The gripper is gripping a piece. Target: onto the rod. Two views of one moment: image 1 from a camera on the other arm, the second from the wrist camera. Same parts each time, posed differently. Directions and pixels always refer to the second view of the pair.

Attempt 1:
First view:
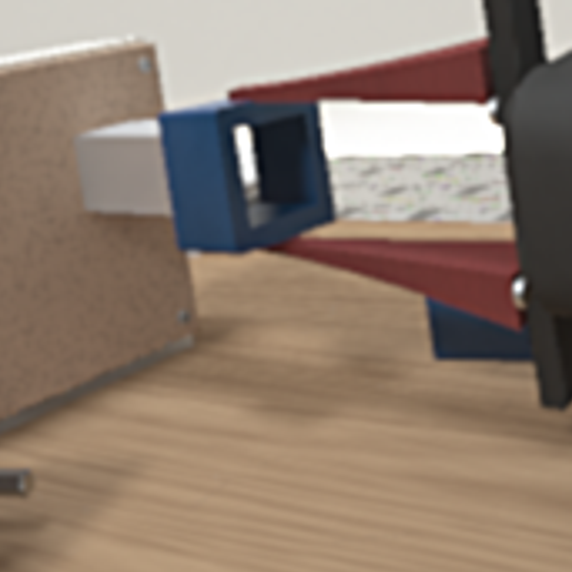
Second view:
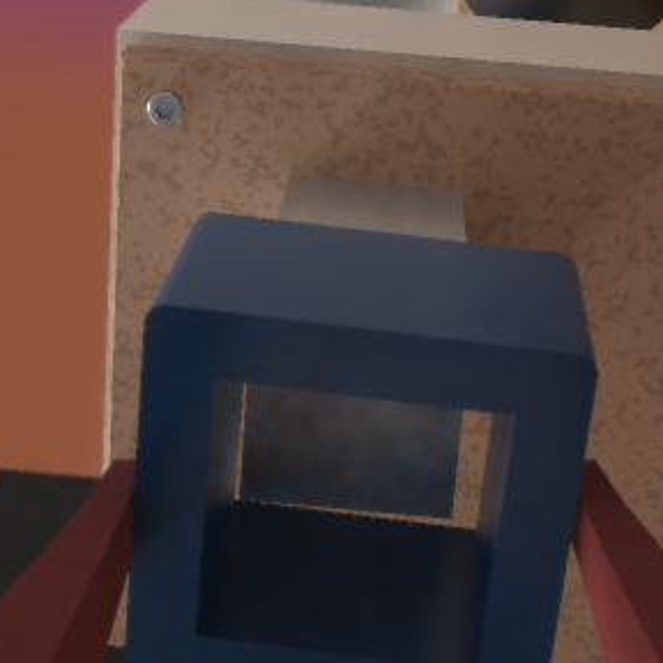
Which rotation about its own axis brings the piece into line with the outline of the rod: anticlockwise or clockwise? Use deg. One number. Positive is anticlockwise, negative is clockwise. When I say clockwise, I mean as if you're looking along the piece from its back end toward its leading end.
1
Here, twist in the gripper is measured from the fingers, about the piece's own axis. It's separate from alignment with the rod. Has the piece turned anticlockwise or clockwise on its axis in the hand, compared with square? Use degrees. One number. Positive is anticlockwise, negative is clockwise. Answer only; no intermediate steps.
-6
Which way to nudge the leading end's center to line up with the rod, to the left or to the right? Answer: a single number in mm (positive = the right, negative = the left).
-1.1
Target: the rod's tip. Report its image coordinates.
(353, 412)
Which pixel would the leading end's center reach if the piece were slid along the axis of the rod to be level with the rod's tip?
(367, 398)
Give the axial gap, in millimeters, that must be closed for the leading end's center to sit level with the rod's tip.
1.4 mm

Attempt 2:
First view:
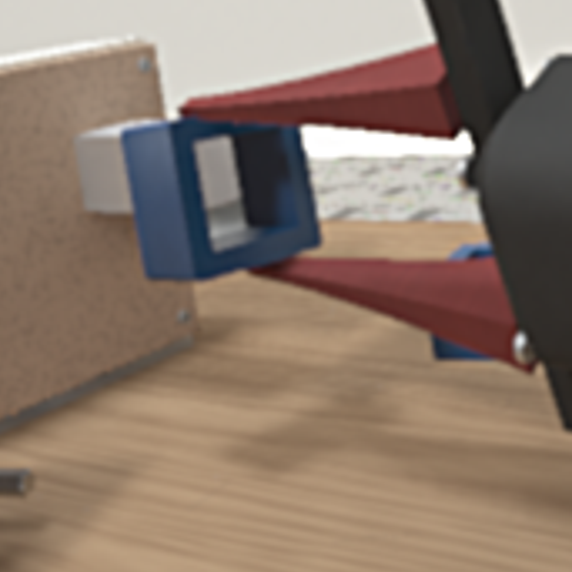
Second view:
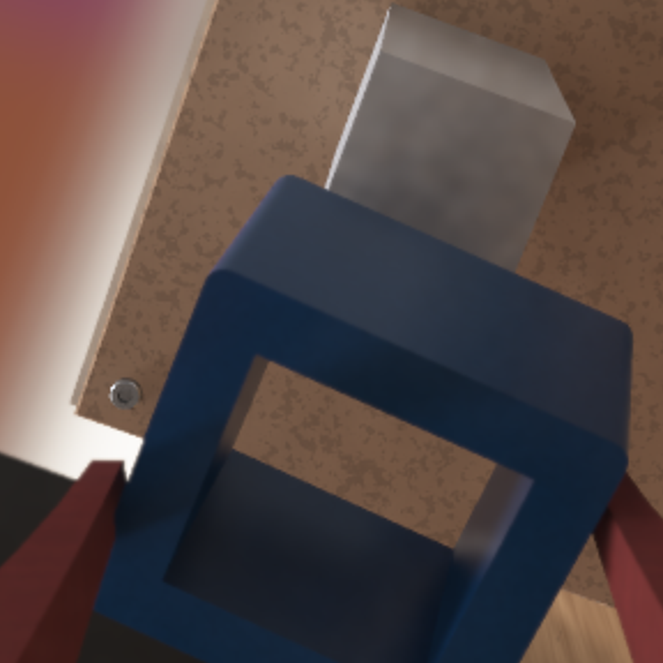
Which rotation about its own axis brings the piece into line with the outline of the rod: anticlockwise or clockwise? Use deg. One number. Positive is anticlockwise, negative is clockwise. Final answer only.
2
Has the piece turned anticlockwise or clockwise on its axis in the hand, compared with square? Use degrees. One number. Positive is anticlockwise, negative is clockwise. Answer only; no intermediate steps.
-22
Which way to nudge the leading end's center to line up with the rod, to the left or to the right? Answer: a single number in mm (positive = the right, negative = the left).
4.1
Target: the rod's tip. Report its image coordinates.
(440, 182)
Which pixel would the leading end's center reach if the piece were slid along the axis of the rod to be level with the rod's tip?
(391, 348)
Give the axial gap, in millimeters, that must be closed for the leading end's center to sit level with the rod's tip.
13.7 mm

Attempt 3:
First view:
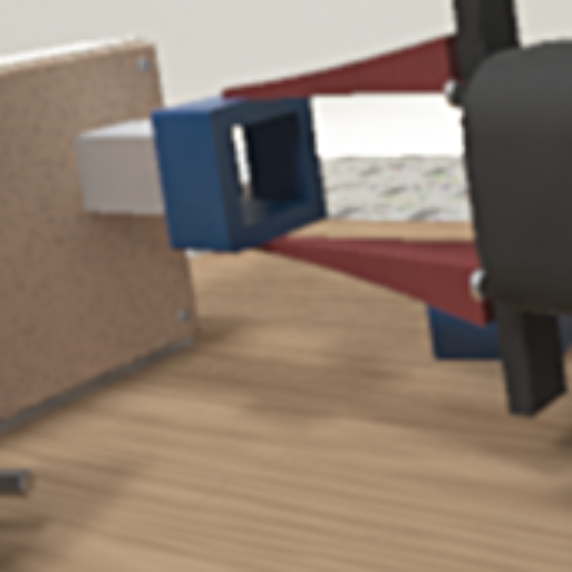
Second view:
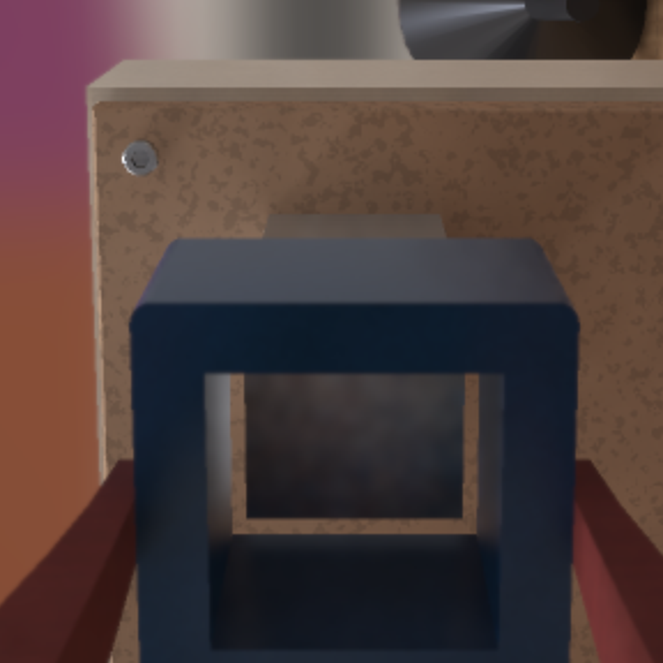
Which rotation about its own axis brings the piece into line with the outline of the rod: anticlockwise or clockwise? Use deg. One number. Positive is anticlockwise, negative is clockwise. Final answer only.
0
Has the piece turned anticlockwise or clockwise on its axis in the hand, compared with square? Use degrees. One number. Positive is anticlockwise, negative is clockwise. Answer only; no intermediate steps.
0
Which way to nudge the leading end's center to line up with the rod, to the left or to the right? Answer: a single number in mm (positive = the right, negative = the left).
0.0
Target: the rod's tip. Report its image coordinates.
(354, 416)
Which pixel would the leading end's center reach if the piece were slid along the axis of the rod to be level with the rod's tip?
(354, 416)
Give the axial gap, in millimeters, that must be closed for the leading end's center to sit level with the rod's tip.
0.4 mm

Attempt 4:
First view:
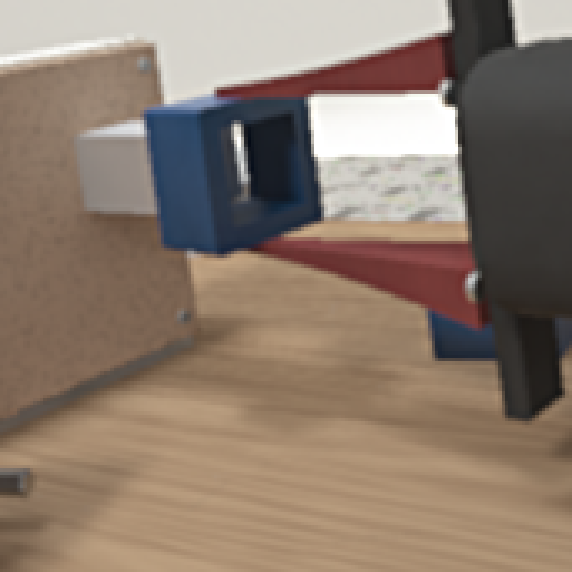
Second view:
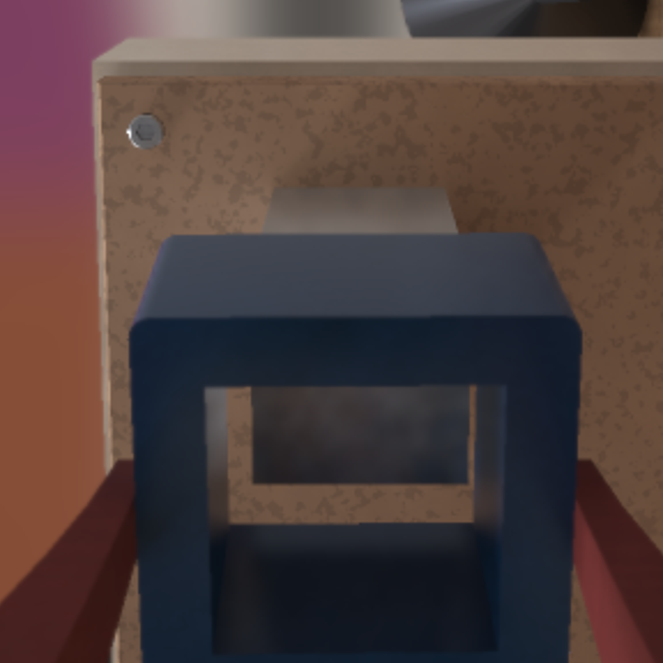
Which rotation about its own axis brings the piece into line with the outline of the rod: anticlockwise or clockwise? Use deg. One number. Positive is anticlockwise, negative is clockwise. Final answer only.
0
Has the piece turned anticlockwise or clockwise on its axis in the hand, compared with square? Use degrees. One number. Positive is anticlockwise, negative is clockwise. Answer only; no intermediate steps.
0
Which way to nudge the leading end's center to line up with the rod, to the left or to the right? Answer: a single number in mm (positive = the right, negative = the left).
0.8
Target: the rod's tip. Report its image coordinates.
(360, 381)
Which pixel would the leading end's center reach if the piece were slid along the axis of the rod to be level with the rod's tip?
(351, 404)
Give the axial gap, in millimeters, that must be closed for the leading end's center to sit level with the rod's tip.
1.5 mm

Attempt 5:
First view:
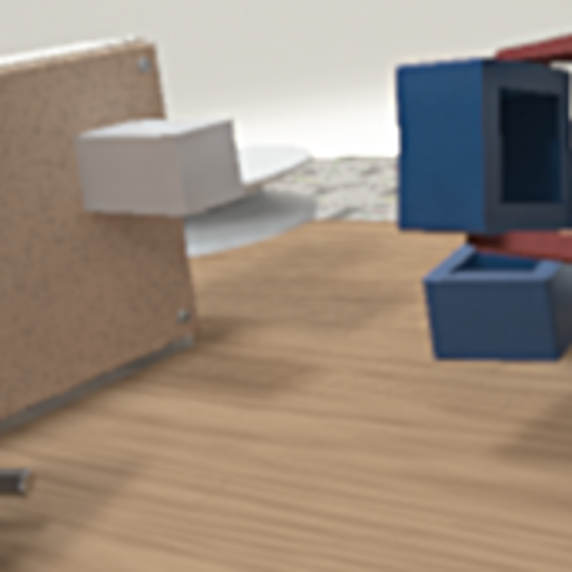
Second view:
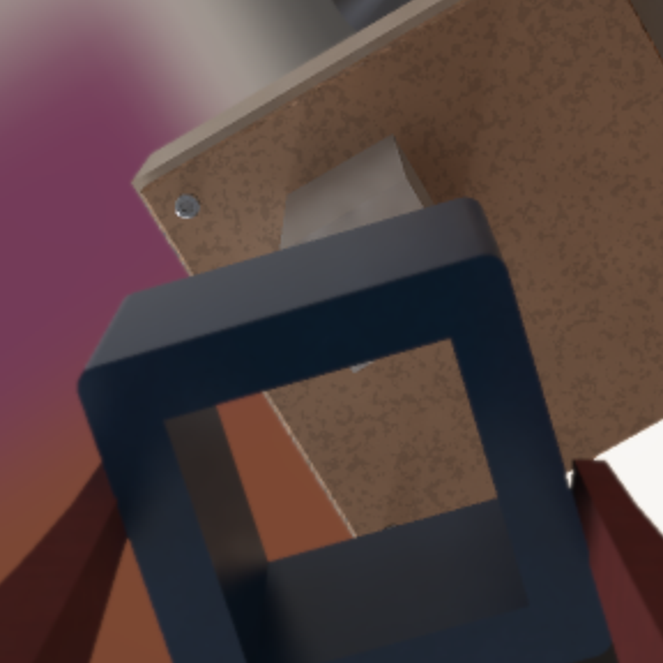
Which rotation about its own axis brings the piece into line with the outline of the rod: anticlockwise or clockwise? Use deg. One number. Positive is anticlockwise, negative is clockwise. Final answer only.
14
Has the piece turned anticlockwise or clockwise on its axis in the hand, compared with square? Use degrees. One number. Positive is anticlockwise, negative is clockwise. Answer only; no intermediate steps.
17
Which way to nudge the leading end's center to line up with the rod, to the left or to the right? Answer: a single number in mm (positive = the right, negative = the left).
5.0
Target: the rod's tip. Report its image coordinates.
(379, 277)
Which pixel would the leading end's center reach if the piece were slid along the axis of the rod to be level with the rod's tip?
(341, 249)
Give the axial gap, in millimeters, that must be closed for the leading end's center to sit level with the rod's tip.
65.1 mm

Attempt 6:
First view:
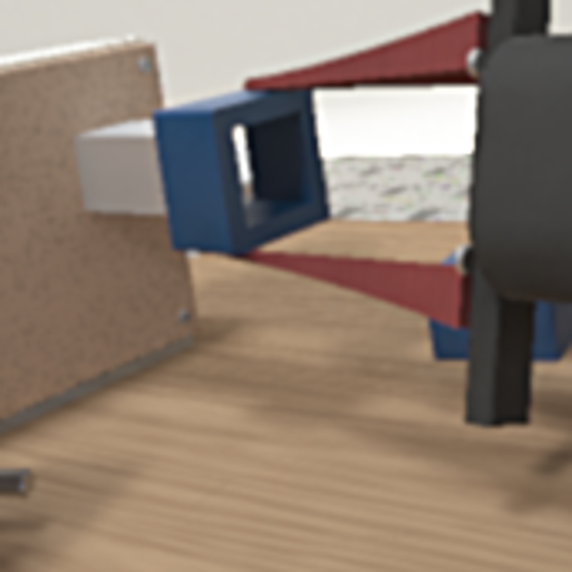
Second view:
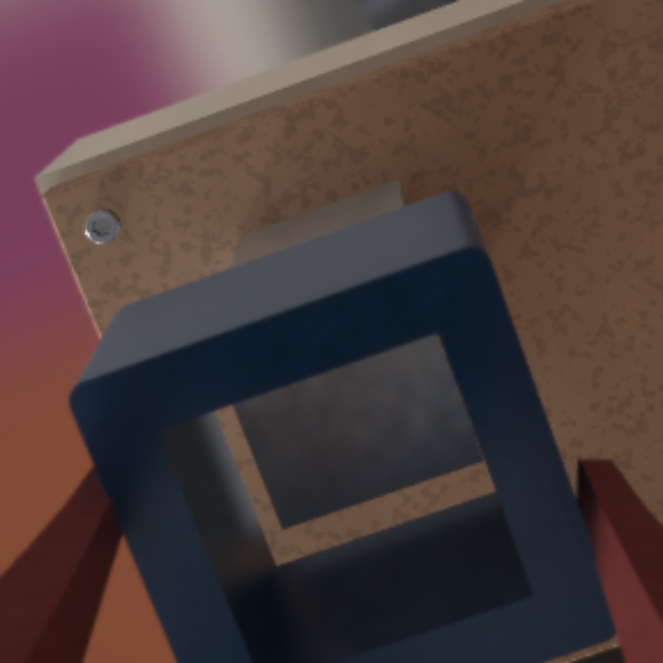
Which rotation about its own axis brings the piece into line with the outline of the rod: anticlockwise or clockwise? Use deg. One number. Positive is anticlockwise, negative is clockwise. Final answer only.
0
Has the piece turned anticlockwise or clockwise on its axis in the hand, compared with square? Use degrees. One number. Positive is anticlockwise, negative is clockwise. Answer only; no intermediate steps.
20
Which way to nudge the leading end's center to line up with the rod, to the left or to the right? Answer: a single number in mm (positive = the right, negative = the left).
-0.3
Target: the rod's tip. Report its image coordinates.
(345, 399)
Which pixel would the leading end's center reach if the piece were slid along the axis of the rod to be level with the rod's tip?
(349, 409)
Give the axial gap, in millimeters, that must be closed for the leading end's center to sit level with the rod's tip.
2.1 mm
